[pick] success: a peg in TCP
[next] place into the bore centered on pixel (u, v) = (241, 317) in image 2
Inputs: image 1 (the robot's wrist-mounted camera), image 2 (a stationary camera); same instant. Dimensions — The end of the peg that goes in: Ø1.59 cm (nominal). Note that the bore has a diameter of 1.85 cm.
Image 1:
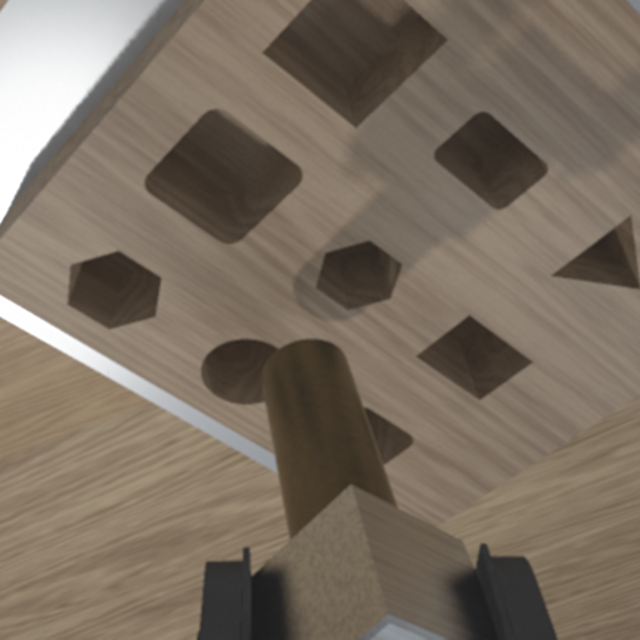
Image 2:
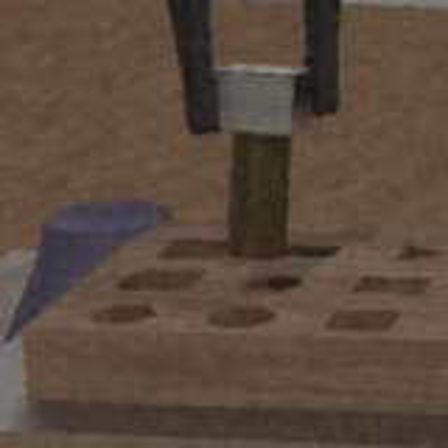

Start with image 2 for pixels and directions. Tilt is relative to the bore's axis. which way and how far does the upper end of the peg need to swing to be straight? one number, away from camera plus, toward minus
-6°
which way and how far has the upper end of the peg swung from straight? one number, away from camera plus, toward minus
+6°
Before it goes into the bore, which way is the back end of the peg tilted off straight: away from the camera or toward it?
The back end is tilted 6° away from the camera.
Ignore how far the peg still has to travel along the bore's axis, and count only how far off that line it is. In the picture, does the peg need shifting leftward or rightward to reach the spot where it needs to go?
It needs shifting leftward.
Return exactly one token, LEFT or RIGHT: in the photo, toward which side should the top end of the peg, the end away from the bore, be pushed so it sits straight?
LEFT
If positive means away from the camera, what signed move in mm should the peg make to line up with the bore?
-16.2 mm
